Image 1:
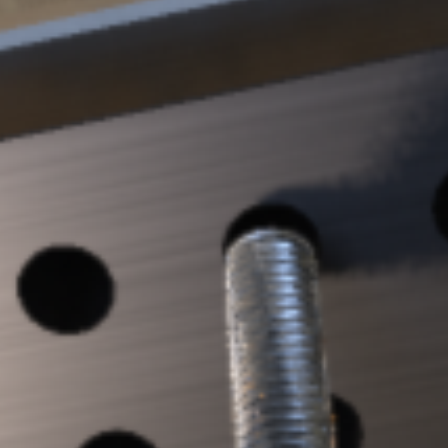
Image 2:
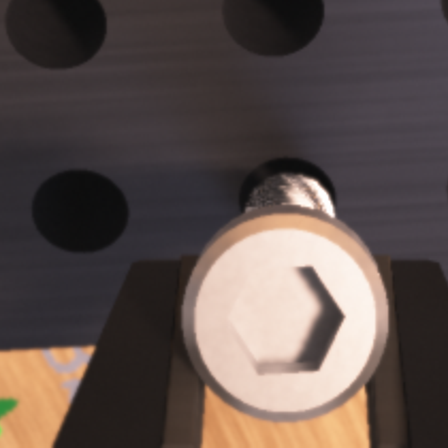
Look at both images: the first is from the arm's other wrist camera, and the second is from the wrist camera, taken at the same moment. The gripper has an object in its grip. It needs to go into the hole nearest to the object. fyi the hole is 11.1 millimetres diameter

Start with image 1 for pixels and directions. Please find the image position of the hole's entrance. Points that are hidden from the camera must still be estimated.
(272, 249)

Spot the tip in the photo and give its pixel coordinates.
(270, 258)

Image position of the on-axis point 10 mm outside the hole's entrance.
(270, 284)

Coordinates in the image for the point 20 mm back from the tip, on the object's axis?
(281, 402)

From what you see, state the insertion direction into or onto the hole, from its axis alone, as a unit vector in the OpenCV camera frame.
[0.00, -0.37, 0.93]

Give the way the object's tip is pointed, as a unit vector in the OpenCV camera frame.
[-0.07, -0.72, 0.69]

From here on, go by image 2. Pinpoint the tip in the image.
(288, 217)

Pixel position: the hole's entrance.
(287, 199)

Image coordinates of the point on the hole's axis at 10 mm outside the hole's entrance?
(287, 248)

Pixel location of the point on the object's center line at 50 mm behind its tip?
(286, 291)

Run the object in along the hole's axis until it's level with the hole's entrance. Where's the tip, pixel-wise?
(288, 201)

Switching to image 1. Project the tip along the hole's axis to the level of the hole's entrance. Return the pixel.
(270, 247)

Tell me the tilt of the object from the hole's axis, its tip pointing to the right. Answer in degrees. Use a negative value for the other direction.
-5

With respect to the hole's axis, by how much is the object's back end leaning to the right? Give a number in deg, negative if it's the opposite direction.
5

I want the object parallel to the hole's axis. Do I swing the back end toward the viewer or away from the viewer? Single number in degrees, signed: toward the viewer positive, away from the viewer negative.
24

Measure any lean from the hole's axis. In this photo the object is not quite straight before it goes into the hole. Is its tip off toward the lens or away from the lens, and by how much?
Toward the lens, 24°

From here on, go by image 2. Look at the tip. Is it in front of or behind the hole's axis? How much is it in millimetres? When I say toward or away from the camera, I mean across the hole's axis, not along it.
0 mm

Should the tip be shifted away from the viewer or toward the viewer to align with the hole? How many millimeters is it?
0 mm
